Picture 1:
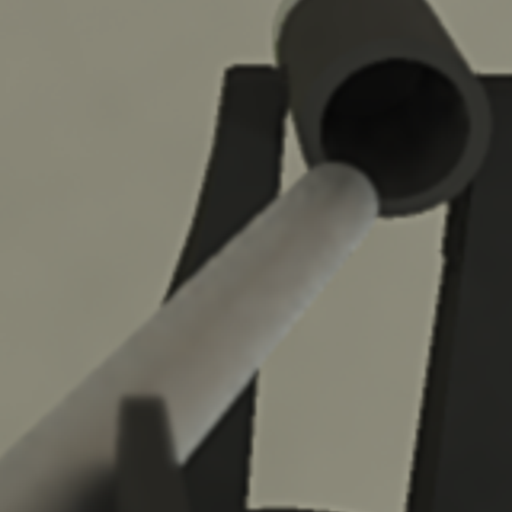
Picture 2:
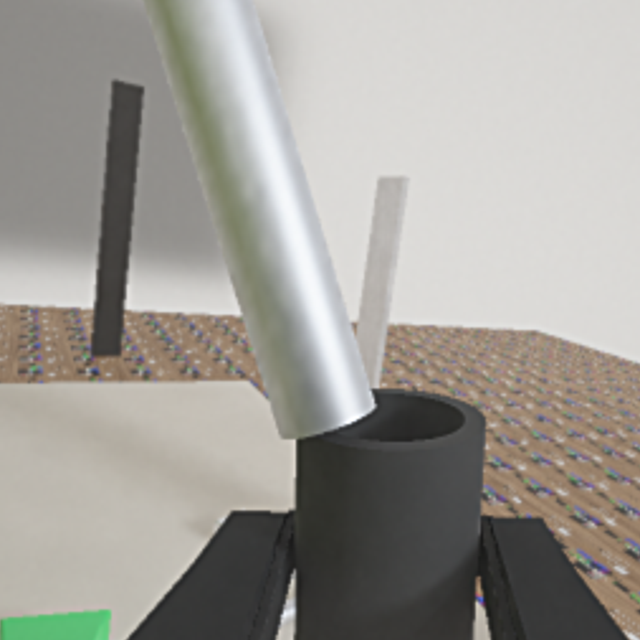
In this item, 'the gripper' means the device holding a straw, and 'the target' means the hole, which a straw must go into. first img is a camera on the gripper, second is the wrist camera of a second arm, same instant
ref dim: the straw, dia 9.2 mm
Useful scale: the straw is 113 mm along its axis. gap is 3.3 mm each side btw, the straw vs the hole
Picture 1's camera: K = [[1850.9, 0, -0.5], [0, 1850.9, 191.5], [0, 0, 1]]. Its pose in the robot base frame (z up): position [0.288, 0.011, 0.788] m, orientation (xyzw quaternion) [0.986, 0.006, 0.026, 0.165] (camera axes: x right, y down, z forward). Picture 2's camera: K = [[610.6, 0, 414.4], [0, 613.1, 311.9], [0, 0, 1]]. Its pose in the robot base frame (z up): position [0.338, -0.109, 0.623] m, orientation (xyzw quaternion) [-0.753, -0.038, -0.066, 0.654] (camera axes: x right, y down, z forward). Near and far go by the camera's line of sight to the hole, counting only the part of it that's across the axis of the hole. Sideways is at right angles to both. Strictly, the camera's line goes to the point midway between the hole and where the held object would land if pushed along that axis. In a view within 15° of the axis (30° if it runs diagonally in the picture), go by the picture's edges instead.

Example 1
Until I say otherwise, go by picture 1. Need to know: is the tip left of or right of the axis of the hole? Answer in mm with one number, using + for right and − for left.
-8.7

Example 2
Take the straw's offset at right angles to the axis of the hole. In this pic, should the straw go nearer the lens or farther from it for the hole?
Nearer

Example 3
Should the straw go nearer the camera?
Yes

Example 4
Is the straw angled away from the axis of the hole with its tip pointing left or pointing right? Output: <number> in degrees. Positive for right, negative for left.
14.6

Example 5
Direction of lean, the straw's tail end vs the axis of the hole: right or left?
left

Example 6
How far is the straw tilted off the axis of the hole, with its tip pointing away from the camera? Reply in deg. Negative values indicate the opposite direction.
12.7

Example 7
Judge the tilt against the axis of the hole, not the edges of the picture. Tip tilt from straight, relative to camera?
12.7° away from the camera.
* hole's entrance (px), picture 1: [394, 129]
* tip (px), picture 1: [334, 205]
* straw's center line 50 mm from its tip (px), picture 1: [205, 342]
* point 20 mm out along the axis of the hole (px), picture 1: [423, 193]
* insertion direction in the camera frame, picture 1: [0.06, -0.34, 0.94]
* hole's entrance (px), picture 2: [391, 414]
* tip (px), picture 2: [328, 420]
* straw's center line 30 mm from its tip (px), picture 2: [230, 103]
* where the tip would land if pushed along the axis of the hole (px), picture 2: [327, 440]
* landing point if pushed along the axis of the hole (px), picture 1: [332, 199]

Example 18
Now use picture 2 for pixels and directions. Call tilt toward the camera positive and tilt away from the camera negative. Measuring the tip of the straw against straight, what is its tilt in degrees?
+6.5°

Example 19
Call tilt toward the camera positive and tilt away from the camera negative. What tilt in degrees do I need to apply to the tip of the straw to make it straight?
-6.5°

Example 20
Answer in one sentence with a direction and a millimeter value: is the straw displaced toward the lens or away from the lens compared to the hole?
It is displaced 7.8 mm toward the lens.

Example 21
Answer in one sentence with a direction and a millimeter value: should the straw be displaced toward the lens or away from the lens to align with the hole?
It should be displaced 7.8 mm away from the lens.
